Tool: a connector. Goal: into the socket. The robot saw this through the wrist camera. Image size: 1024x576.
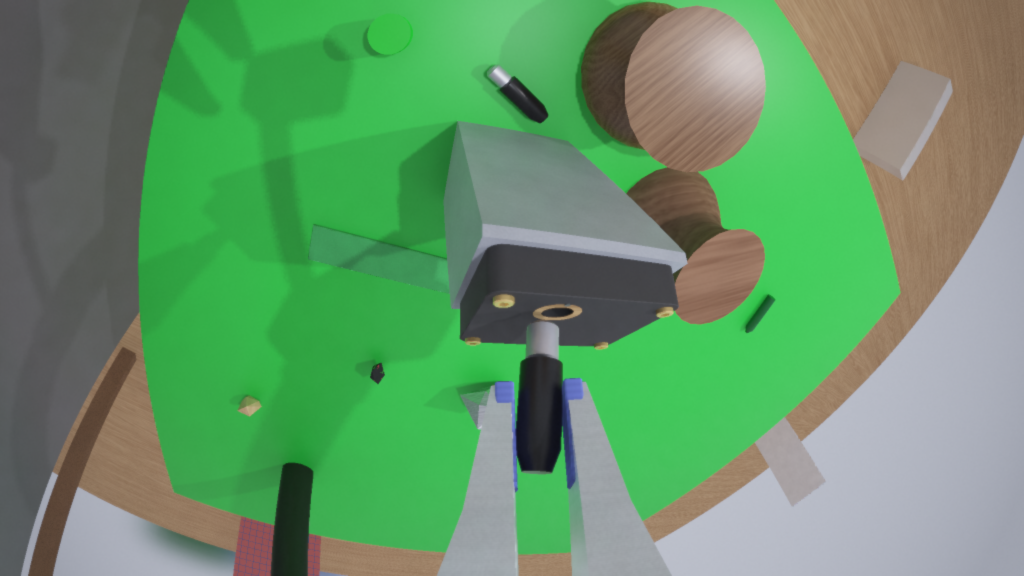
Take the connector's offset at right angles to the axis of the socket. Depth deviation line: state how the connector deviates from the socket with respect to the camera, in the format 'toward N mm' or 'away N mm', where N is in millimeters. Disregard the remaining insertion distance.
toward 3 mm
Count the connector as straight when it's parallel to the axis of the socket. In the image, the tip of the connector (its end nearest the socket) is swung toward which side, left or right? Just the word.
right
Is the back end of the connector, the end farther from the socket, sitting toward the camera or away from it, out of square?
Toward the camera
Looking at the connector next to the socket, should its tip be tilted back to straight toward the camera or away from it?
Its tip should be tilted back toward the camera.
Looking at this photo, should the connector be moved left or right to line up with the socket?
It should be moved right.
